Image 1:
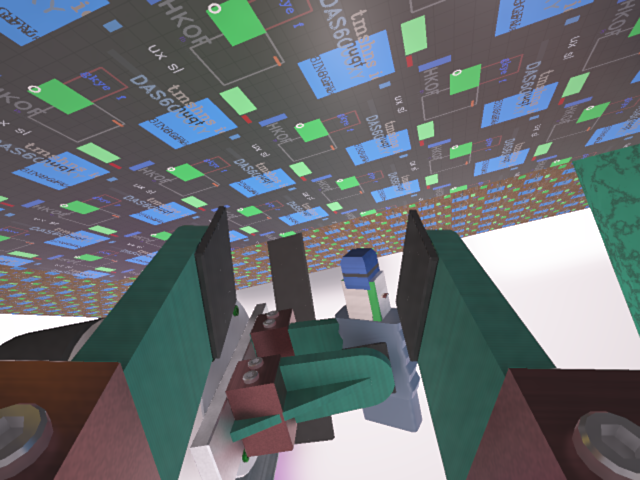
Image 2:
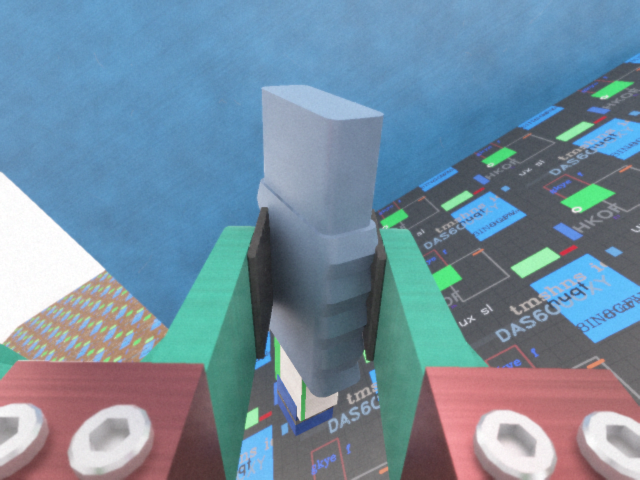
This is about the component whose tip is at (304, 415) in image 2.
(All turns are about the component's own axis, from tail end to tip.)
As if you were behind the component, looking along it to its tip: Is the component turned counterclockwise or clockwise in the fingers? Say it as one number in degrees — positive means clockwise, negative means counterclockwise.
-30

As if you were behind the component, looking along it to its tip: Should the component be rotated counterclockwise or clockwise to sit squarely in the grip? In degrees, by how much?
30° clockwise
